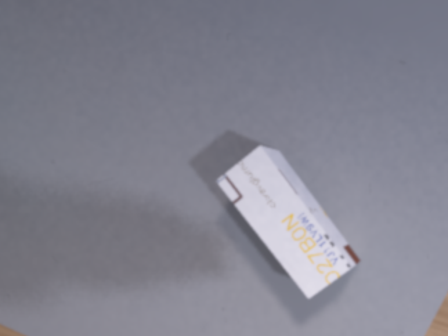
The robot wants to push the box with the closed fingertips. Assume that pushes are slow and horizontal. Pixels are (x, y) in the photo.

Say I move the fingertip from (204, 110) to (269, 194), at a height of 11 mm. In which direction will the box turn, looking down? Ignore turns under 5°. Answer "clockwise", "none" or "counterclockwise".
none
